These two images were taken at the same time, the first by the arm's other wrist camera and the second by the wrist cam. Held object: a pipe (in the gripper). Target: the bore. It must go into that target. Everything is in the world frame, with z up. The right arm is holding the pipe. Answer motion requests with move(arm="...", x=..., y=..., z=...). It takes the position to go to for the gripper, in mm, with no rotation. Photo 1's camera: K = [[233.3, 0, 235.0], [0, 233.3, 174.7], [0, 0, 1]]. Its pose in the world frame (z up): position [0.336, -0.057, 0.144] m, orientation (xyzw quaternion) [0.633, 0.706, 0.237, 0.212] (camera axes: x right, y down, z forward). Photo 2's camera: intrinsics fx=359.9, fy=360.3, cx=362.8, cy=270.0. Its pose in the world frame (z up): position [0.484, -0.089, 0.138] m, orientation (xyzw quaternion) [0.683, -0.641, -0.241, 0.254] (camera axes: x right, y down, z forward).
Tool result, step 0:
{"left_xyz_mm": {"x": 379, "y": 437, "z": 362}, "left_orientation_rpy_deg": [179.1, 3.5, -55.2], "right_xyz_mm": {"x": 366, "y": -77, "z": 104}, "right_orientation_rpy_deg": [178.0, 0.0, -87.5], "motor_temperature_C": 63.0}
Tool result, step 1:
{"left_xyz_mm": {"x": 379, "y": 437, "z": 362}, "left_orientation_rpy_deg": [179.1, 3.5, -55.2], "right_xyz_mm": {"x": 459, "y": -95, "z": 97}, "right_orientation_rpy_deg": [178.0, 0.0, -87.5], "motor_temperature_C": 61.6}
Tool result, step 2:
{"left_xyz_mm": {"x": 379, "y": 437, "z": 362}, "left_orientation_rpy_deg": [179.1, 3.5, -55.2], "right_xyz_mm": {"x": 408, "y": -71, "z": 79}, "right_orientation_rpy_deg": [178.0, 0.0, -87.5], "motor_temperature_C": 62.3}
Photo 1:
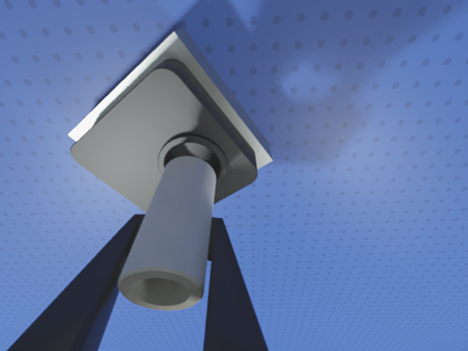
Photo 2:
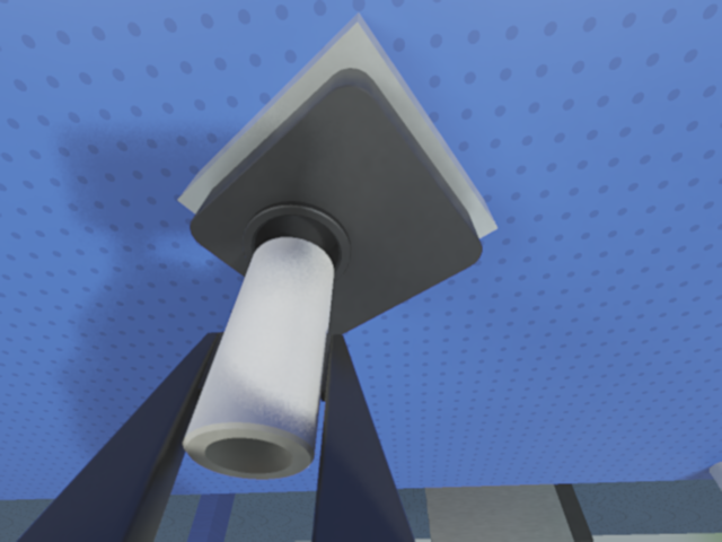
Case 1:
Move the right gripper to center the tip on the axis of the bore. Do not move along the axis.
move(arm="right", x=408, y=-71, z=79)
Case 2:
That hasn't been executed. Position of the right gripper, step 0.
{"x": 366, "y": -77, "z": 104}
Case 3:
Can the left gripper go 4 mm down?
move(arm="left", x=379, y=437, z=358)
